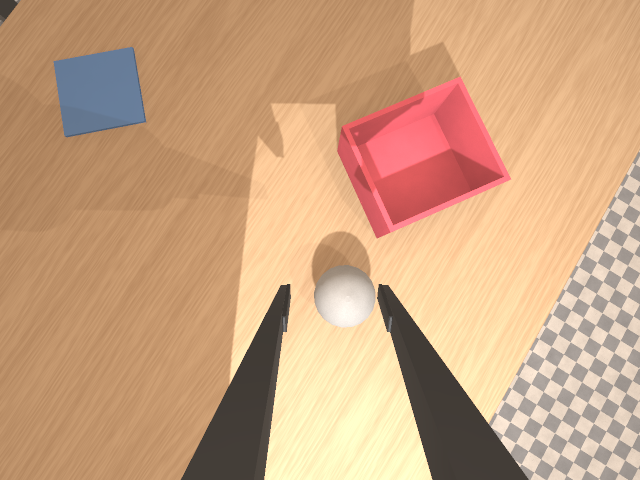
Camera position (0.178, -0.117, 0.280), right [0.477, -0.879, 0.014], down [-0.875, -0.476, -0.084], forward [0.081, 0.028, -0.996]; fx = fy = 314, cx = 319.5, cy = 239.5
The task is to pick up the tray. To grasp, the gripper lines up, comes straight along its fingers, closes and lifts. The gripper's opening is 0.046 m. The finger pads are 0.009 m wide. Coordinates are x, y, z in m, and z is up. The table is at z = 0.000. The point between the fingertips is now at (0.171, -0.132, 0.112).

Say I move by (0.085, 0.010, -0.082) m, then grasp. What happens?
It's held firmly, and lifts cleanly.
